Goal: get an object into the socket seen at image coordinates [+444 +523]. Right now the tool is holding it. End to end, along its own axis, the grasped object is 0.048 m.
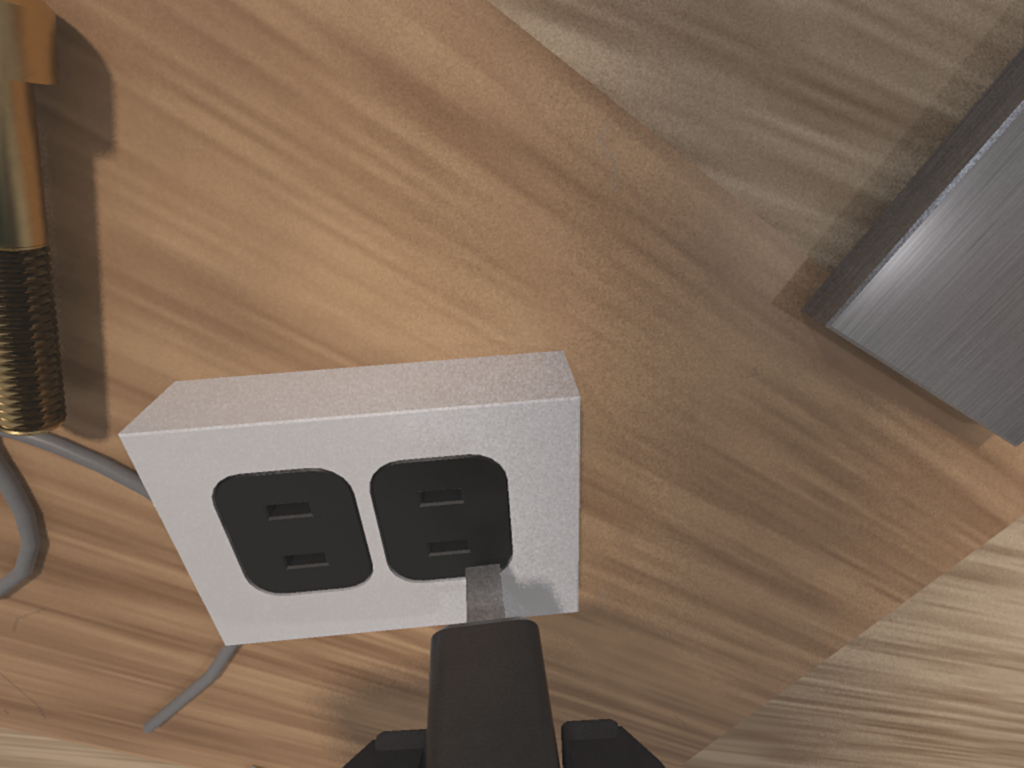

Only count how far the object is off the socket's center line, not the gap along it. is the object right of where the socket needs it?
yes

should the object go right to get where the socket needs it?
no

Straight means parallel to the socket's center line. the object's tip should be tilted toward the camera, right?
no

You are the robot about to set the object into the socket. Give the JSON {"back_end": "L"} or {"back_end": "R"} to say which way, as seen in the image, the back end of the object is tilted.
{"back_end": "R"}

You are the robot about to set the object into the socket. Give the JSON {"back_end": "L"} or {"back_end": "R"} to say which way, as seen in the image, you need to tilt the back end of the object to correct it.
{"back_end": "L"}

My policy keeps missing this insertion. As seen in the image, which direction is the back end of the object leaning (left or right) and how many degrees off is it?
Right, 1.7 degrees

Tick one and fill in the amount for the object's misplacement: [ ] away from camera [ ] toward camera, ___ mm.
Away from camera, 11.5 mm
